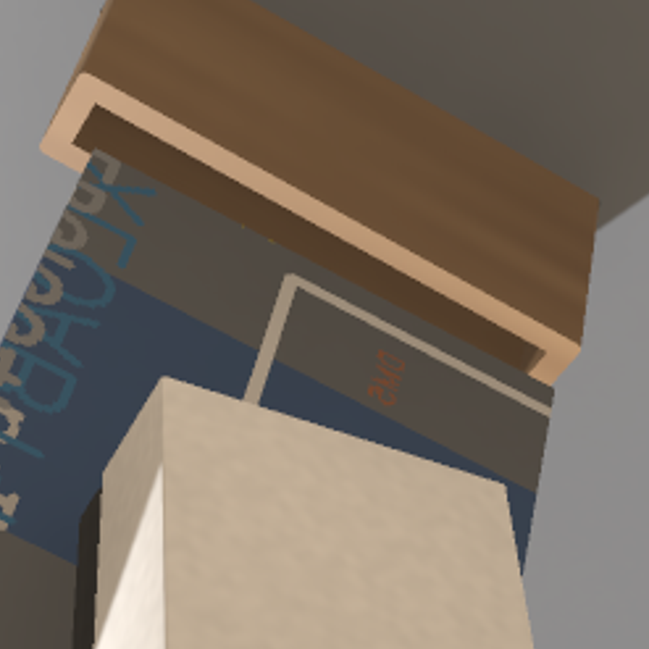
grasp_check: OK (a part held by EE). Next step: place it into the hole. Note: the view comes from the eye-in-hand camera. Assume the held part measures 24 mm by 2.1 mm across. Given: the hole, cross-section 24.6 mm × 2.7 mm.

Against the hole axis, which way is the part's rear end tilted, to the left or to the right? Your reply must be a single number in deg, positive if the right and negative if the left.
-1
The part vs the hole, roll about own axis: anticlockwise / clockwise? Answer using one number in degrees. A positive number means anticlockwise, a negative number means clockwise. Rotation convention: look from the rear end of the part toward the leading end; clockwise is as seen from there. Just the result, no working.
2
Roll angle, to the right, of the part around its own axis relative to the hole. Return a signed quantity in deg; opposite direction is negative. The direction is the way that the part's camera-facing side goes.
-2
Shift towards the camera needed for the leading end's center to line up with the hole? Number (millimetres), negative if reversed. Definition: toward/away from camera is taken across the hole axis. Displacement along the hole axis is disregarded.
-1
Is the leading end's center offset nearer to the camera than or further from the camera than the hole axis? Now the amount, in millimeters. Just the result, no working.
1 mm nearer
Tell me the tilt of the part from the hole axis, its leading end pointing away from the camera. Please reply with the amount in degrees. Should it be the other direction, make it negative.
0
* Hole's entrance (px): [312, 249]
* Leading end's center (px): [319, 283]
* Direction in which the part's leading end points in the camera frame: [0.21, -0.66, 0.72]
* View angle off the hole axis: 38 deg
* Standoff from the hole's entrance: 3 mm
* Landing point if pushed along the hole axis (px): [330, 243]
